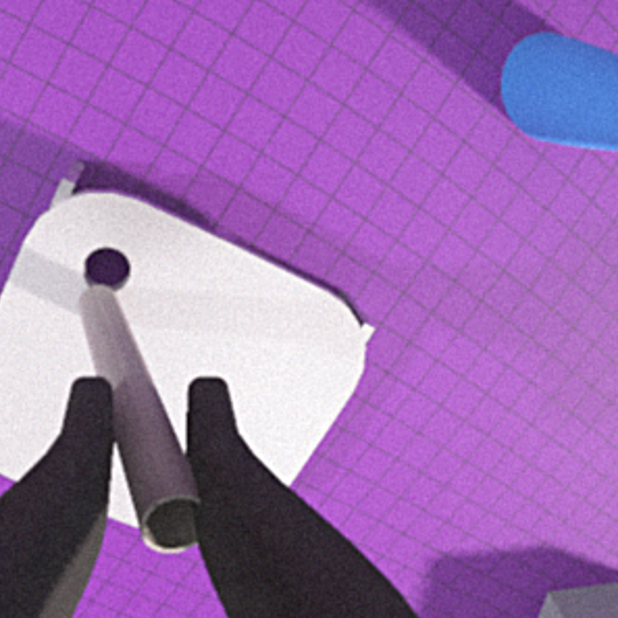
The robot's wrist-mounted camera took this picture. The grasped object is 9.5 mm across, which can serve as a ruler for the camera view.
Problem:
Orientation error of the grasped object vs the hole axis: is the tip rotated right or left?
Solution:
left

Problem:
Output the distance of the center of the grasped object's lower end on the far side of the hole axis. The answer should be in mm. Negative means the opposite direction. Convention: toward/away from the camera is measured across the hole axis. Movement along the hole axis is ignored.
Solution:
8.2

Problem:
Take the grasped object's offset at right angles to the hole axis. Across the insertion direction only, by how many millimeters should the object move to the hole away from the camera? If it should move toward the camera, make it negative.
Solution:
-8.2 mm

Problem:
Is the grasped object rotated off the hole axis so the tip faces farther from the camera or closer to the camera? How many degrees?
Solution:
2° farther

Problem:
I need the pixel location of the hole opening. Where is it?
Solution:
(106, 270)

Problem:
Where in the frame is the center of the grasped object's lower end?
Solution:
(98, 304)

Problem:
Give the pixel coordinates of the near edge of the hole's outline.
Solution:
(110, 247)

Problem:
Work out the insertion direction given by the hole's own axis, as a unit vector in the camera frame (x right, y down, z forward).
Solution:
[0.00, -0.48, 0.88]

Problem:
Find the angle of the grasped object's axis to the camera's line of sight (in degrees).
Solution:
21

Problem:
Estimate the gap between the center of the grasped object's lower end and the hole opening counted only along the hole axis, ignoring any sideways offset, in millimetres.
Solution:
1.0

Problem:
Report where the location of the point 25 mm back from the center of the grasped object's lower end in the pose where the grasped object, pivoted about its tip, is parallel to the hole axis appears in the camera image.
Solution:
(90, 350)

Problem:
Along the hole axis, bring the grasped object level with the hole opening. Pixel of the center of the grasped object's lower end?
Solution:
(98, 303)

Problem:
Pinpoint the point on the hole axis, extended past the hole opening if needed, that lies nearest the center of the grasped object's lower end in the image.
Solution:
(106, 271)
